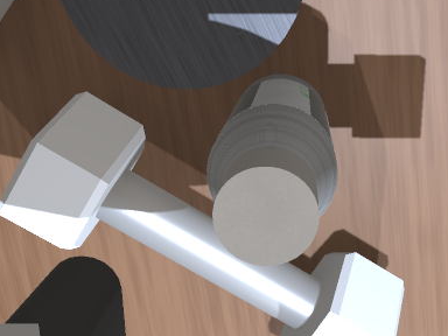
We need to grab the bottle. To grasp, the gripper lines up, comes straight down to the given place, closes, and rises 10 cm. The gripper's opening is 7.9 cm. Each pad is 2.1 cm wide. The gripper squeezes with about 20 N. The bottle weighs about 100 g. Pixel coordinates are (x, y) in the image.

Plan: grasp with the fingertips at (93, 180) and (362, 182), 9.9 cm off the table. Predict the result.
It's held firmly, and lifts cleanly.
